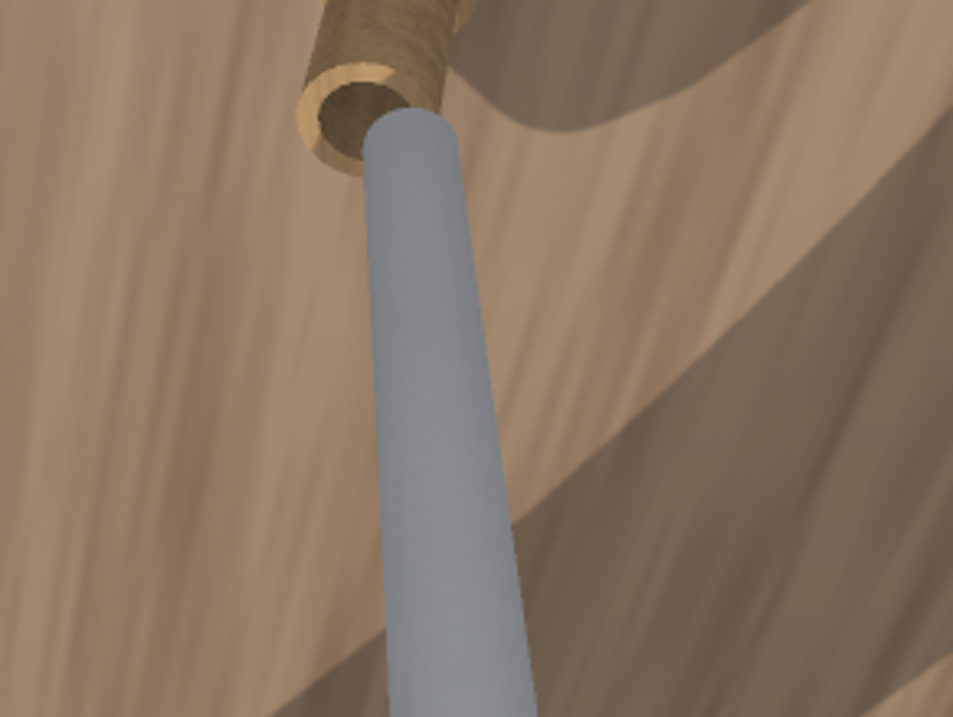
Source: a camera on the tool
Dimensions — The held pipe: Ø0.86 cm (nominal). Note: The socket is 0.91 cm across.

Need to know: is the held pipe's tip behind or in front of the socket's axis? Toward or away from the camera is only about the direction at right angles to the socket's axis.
In front
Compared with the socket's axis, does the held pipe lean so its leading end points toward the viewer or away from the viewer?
Away
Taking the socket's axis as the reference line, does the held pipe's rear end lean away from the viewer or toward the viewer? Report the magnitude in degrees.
8 degrees toward
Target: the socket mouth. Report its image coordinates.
(366, 121)
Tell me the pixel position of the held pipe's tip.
(410, 149)
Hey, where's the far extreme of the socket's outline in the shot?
(359, 159)
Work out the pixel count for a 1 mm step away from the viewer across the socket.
8.7
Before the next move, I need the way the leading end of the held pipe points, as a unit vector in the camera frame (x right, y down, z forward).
[-0.11, -0.42, 0.90]
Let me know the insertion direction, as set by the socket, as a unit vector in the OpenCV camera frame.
[0.04, -0.51, 0.86]
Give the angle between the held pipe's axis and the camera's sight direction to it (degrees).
30
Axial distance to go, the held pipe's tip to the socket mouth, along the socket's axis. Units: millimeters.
5 mm
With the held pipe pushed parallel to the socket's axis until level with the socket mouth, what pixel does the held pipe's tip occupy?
(416, 116)
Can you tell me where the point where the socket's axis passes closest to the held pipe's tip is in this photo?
(359, 154)
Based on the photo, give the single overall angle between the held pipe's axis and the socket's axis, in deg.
11
